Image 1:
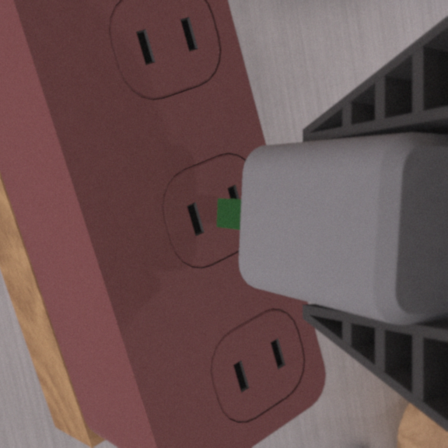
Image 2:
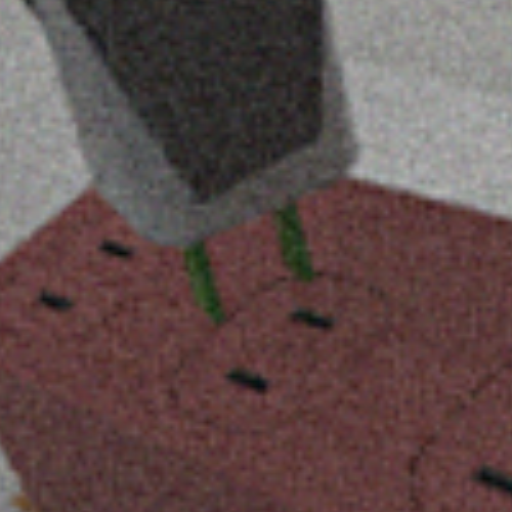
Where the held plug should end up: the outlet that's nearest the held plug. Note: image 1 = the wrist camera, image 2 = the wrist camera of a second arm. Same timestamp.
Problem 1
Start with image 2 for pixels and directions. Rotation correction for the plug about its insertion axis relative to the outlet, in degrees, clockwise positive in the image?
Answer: -20

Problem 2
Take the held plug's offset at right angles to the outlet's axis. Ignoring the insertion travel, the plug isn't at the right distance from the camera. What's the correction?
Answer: Bring it closer to the camera.

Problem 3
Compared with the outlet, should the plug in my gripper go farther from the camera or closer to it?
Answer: It should go closer to the camera.

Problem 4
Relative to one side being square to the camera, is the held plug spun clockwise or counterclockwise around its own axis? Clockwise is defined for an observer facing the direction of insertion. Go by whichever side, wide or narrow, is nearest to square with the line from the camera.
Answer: Counterclockwise

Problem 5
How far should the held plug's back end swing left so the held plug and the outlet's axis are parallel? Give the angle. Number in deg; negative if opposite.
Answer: +6

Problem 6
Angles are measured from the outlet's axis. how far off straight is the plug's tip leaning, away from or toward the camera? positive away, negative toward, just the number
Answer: -5°

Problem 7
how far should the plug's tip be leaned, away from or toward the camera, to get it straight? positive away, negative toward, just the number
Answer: +5°
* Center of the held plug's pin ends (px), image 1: (243, 212)
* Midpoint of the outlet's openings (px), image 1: (216, 210)
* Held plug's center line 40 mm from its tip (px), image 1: (395, 225)
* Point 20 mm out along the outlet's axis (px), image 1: (281, 209)
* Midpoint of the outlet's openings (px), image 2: (280, 348)
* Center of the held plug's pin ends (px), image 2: (256, 295)
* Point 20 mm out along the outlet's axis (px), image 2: (233, 228)
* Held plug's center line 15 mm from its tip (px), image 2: (229, 192)
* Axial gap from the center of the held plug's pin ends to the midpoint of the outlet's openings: 9 mm
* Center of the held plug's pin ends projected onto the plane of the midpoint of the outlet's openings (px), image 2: (276, 346)
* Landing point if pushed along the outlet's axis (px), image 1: (216, 213)

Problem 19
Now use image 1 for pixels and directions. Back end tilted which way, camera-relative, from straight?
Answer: Toward the camera.

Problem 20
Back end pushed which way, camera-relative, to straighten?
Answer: Away from the camera.

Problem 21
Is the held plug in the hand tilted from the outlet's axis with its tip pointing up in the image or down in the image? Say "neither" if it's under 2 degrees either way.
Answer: Up

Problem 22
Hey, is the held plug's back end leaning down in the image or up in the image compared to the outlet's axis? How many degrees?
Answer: Down, 3 degrees
